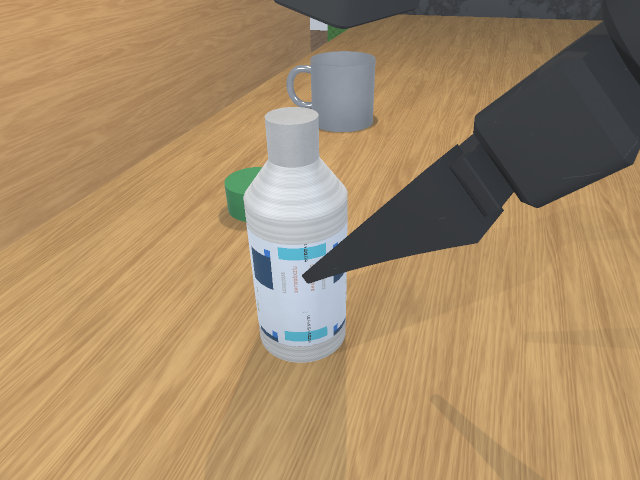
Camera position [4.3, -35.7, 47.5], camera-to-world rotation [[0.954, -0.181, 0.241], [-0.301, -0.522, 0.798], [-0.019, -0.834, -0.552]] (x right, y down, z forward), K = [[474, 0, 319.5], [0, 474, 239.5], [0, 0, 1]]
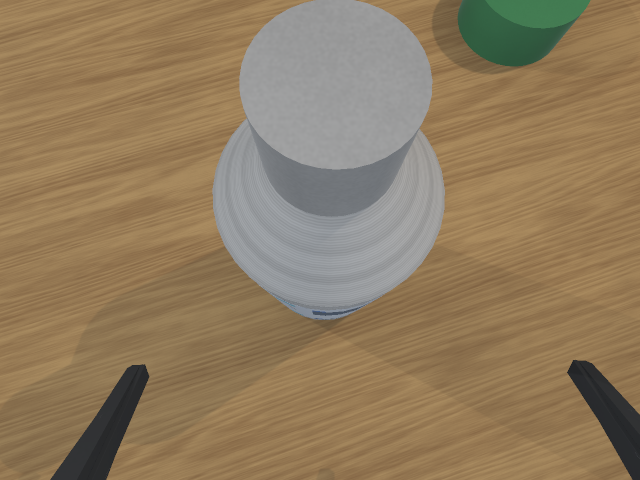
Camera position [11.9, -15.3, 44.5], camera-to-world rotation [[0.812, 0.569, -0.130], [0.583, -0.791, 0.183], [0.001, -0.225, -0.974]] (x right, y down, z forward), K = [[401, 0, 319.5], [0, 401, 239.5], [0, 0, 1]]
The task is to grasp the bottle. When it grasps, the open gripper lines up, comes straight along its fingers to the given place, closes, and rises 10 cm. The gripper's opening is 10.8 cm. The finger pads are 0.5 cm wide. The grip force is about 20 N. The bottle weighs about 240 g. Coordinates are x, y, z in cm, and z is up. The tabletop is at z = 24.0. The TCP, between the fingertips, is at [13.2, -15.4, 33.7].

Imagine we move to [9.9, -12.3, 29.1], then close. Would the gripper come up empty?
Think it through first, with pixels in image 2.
Open fingertips: [185, 241] and [458, 238]
Their height above the table: 5.1 cm
Way in: clear.
The fingers overlap it by 4.4 cm from their tips.
Width at the pads: 5.8 cm
Once gripped, the pads press on it head-on.
Weight: about 240 g
Center of mass: [326, 231]
The pads can hold that.
Answer: No

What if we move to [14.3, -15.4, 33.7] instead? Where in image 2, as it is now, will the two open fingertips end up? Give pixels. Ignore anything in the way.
[179, 395] and [606, 391]

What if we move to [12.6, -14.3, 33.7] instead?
[157, 321] and [568, 317]

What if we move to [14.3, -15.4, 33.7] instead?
[179, 396] and [607, 391]

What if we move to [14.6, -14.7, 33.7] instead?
[204, 380] and [628, 376]

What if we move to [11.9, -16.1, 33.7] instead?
[91, 364] and [512, 360]

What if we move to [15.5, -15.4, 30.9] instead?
[240, 407] and [581, 403]
